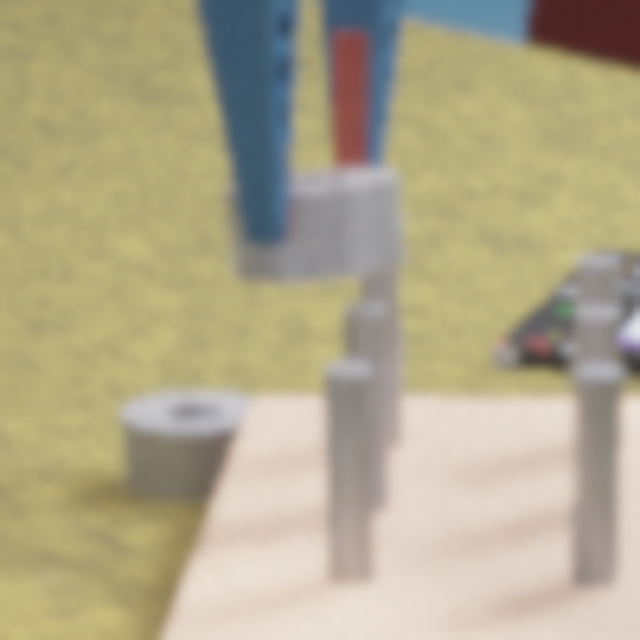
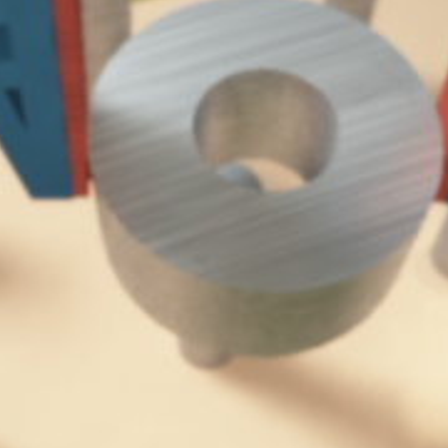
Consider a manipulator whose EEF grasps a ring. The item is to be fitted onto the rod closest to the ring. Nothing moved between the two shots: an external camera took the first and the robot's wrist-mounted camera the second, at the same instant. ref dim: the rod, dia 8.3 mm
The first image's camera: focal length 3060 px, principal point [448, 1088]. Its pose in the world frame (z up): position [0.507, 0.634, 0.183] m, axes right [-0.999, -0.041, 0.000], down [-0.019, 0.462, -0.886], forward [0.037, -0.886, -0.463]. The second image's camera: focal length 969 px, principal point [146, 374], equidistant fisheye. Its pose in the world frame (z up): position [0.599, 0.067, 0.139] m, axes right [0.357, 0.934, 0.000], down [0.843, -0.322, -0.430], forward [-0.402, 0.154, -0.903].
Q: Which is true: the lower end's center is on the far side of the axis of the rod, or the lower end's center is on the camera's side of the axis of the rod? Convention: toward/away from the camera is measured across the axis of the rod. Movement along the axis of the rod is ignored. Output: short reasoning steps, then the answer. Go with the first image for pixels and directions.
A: The first image: lower end at [319, 270], rod at [364, 309]
The second image: lower end at [255, 212], rod at [224, 190]
Let g be the gap along the axis, d the offset away from the first image's camera, and s the offset to the right in the first image
s ≈ -7.7 mm
In the first image it looks 6.6 mm out along the axis: 0.97 g + 0.23 d = 6.6
In the second image it looks 3.2 mm across the axis (right is positive): -0.84 d - 0.54 s = 3.2
Solving: g = 6.5 mm, d = 1.1 mm
Answer: Far side
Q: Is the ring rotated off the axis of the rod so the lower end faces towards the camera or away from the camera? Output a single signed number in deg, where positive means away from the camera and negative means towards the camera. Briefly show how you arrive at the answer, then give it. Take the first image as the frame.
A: If it were straight, the ring would be seen about 77° from end-on
It's seen about 82° from end-on
Its top leans 82 - 77 = 5° away from the camera, so its lower end points towards the camera
Answer: -5
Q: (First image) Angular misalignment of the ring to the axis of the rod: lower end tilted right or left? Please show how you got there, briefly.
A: Lower end at [319, 270]
10 mm back along its center line: [313, 211]
If it were straight, that would be at [318, 211]
The difference has a component of 4.9 px left
At about 5.79 px/mm, that's 4.9 / 5.79 = 0.8 mm
Its top leans asin(0.8 / 10) = 5° that way, so its lower end points right
Answer: Right
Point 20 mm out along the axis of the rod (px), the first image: [363, 192]
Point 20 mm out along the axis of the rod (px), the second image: [239, 60]
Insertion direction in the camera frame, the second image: [0.00, 0.43, 0.90]
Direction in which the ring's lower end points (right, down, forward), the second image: [0.04, 0.33, 0.94]
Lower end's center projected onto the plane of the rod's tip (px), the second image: [249, 249]
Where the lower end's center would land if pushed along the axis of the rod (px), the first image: [320, 307]
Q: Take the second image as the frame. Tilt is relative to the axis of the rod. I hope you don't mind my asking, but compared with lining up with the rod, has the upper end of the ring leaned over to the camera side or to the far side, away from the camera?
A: Camera side
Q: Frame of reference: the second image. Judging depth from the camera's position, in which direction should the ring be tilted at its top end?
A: Away from the camera's position
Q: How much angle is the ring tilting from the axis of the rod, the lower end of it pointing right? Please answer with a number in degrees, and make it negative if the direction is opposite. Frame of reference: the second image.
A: +1
